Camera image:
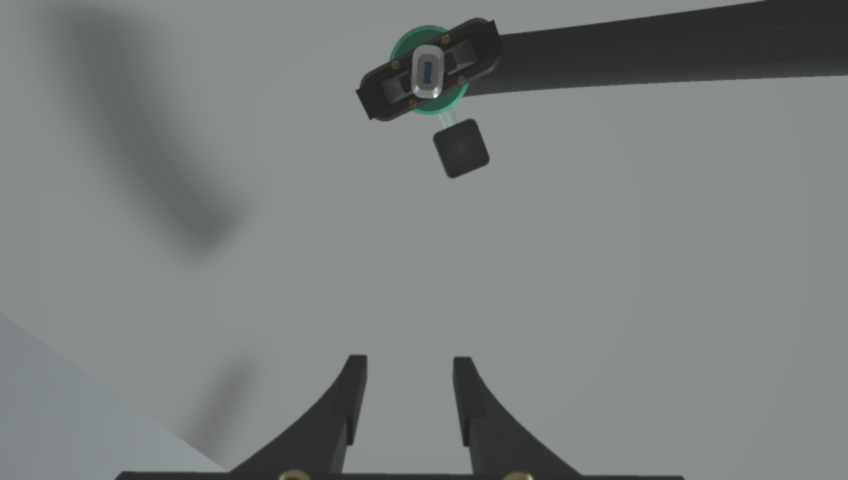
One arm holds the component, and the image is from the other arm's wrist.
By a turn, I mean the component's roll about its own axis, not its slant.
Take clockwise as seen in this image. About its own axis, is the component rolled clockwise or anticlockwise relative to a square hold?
clockwise
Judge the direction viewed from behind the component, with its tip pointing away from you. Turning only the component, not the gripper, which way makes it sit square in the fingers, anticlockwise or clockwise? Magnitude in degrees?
29 degrees clockwise
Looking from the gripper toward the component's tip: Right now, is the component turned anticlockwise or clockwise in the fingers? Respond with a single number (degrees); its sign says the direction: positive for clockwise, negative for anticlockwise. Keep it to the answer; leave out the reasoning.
-29
